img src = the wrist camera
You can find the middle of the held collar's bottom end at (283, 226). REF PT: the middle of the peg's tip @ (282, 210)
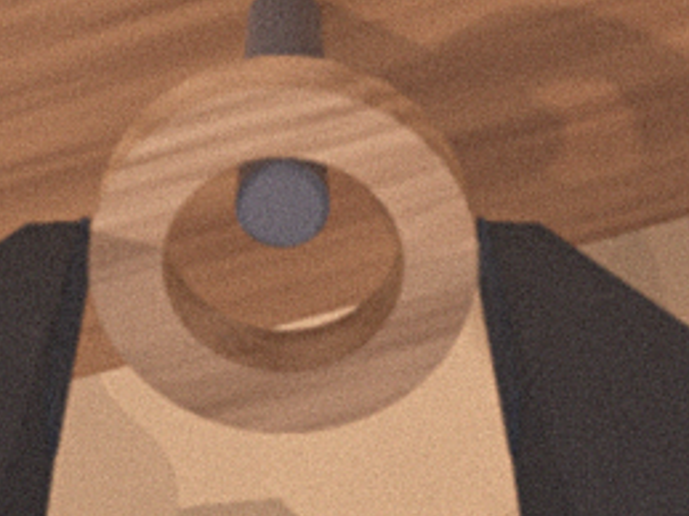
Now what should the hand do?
It's lined up and straight, so guide it straight on.
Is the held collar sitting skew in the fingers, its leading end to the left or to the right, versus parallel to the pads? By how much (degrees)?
1 deg right
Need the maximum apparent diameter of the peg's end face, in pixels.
80
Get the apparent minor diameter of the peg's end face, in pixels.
71
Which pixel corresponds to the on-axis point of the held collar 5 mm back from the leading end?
(283, 258)
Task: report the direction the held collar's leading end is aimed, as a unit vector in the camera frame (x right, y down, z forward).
[0.01, -0.34, 0.94]
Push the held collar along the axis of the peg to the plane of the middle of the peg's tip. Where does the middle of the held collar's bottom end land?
(284, 219)
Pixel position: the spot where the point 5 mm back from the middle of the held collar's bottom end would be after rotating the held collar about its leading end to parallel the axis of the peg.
(283, 258)
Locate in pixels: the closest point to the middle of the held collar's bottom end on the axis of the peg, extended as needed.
(282, 217)
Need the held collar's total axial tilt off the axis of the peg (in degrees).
0
